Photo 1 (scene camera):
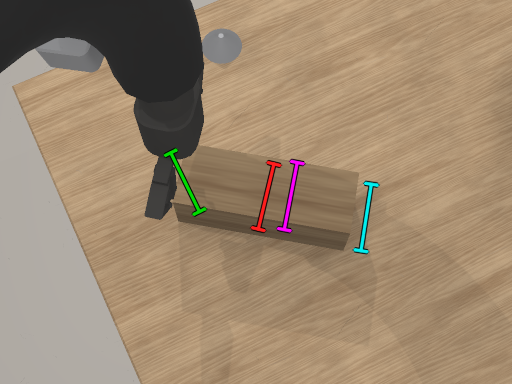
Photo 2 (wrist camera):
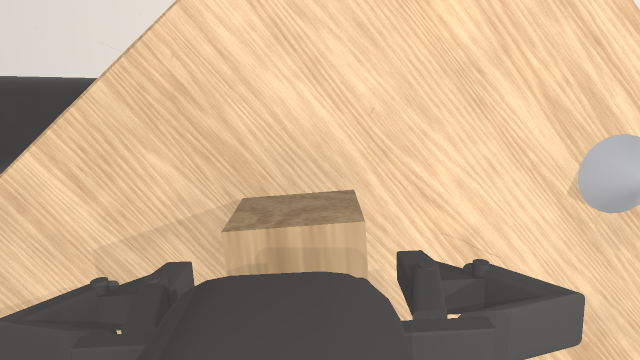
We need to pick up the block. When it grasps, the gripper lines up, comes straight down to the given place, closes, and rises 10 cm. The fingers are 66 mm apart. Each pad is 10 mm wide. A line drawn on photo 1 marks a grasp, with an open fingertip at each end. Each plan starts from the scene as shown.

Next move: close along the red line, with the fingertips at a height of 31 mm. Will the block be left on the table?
No

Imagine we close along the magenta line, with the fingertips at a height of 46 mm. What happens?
It's held firmly, and lifts cleanly.
